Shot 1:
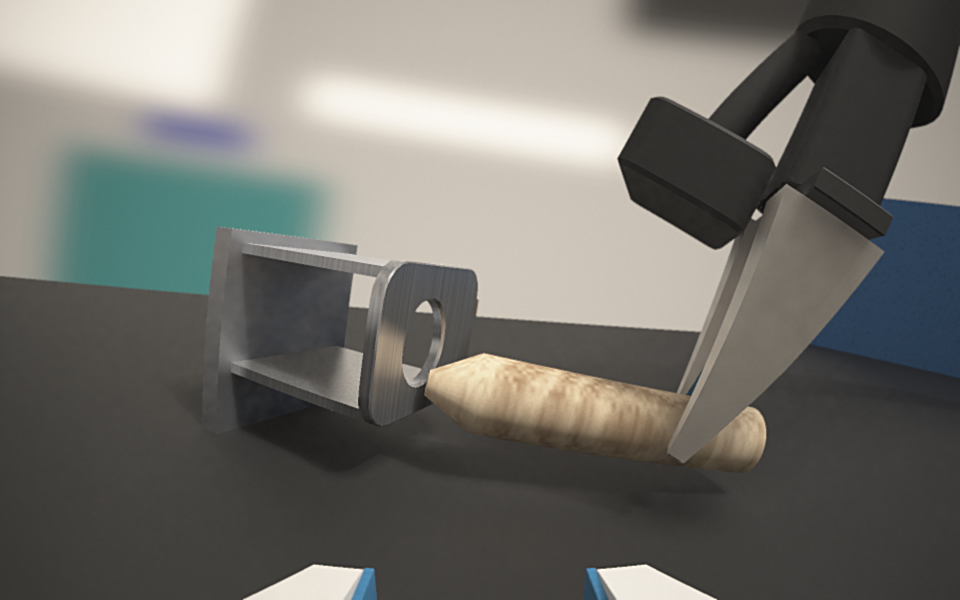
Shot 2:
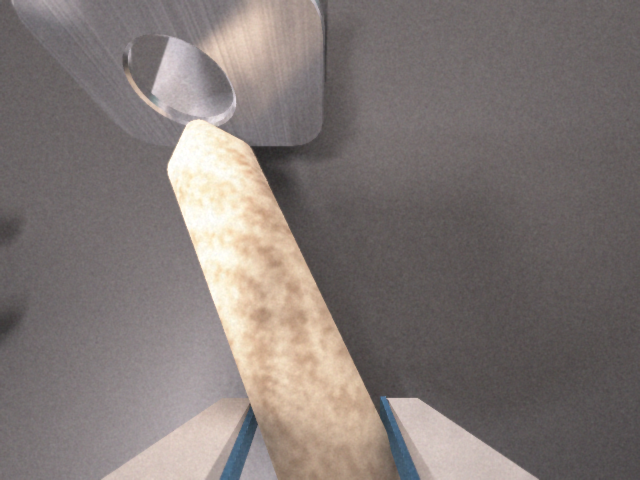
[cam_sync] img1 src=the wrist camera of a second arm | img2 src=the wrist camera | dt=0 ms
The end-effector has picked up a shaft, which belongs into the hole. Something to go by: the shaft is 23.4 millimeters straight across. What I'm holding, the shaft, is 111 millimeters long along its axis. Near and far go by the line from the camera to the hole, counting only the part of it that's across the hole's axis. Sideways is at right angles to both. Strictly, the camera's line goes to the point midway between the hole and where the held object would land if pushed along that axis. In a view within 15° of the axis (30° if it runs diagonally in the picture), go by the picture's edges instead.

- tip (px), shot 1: (427, 382)
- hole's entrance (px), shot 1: (425, 343)
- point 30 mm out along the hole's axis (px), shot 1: (525, 365)
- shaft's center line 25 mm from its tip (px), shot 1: (511, 400)
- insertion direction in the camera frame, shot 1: [-0.92, -0.17, 0.34]
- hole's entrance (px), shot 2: (183, 89)
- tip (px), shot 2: (198, 129)
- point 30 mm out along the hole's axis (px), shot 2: (157, 188)
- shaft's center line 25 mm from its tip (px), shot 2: (227, 199)
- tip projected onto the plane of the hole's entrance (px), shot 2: (200, 122)
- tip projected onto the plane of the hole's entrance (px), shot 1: (419, 380)
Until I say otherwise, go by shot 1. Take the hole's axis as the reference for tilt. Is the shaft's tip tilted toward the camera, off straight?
Yes.
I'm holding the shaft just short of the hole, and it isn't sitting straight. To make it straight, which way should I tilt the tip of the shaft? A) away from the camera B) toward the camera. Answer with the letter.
A
